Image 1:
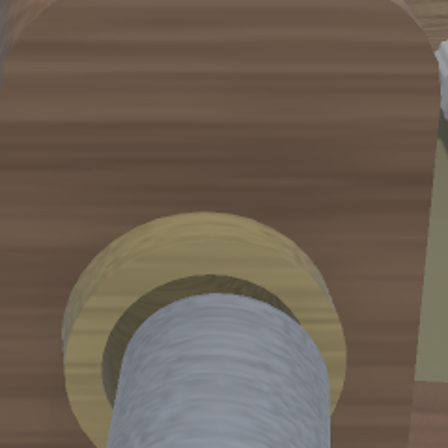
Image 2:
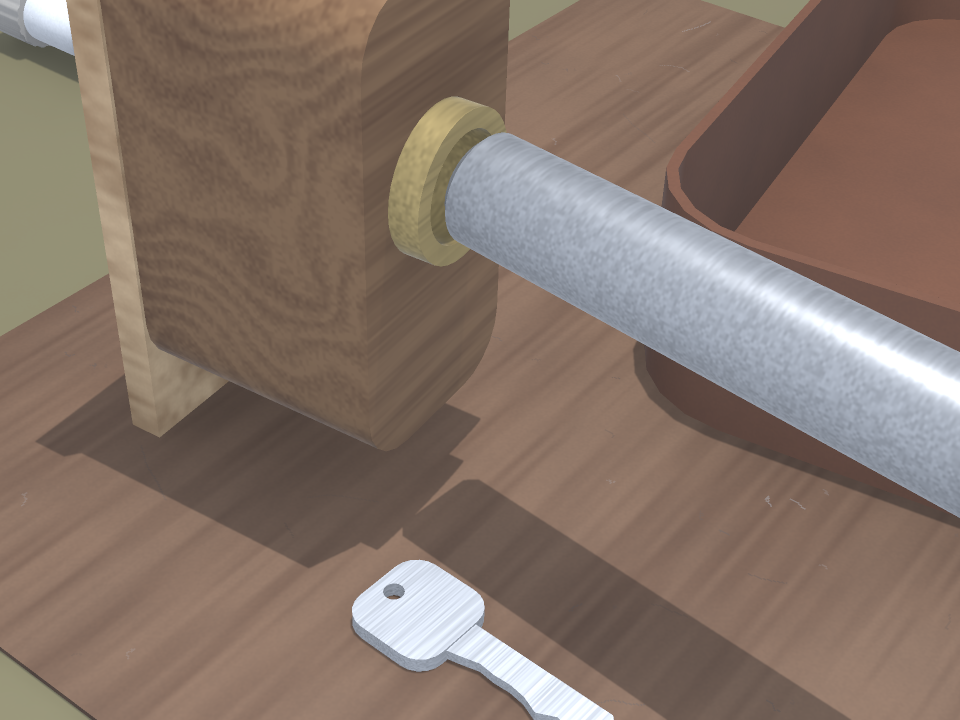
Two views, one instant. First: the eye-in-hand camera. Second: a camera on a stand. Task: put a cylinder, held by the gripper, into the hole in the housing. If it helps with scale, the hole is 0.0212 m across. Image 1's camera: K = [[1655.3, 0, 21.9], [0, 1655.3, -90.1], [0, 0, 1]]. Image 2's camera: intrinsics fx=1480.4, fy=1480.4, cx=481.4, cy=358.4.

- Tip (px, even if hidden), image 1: (224, 373)
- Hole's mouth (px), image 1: (205, 367)
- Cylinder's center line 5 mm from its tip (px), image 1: (222, 402)
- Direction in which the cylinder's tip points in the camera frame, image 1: [0.16, -0.30, 0.94]
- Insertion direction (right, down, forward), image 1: [-0.02, -0.30, 0.95]
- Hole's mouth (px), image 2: (464, 187)
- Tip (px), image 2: (477, 184)
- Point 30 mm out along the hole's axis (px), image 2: (617, 242)
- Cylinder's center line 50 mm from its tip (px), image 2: (714, 307)
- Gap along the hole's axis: 1.6 mm
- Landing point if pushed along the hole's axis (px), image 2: (469, 181)
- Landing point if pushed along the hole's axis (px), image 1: (222, 364)
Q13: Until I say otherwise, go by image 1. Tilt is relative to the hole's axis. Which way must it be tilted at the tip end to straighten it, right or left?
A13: left
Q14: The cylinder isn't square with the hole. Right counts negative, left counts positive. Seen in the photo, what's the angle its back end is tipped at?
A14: 10.0°
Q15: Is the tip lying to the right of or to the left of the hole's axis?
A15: Right
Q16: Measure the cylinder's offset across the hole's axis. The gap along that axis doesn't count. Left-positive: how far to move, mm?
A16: 1.7 mm
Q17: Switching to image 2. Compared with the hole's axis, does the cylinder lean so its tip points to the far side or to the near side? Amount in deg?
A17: Far side, 8.0°
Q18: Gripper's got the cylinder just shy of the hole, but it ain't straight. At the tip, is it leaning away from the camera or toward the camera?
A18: Away
